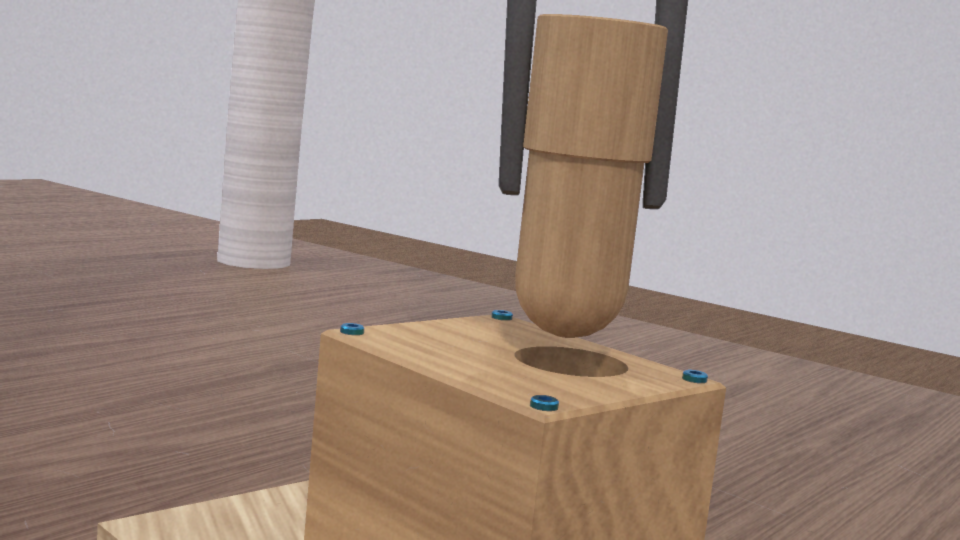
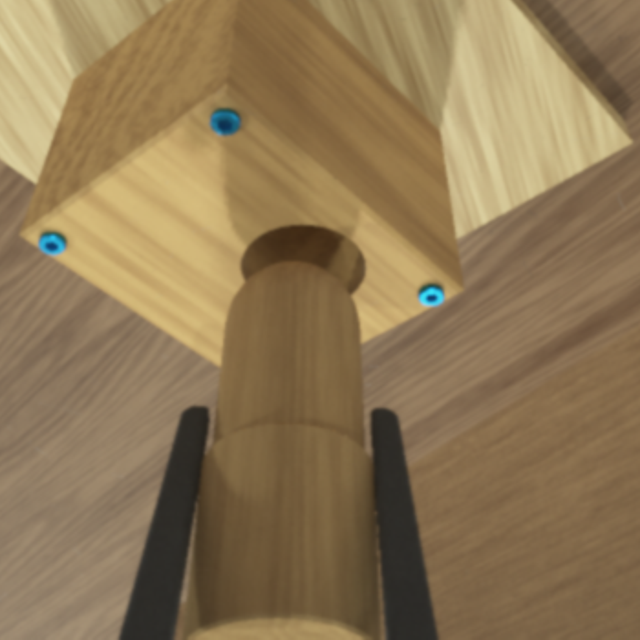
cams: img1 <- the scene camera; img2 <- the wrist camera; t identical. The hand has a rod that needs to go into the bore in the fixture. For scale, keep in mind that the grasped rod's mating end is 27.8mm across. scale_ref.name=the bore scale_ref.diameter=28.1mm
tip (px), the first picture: [565, 335]
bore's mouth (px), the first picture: [571, 360]
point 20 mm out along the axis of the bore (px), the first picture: [580, 281]
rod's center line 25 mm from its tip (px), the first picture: [577, 235]
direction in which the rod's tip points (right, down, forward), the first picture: [-0.10, 0.98, 0.16]
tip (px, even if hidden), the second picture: [294, 279]
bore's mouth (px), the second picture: [303, 268]
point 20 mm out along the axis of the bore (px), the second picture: [301, 342]
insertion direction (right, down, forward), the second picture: [0.01, -0.63, 0.78]
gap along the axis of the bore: 5.6 mm
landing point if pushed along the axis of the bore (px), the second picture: [295, 259]
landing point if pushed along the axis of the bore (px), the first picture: [562, 357]

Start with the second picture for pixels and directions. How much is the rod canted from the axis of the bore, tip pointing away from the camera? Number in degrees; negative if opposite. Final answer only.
0

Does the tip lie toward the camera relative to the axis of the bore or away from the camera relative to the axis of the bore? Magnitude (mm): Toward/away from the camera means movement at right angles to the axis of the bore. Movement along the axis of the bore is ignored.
toward, 2.9 mm

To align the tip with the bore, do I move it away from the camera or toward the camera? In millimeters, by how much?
away, 2.9 mm
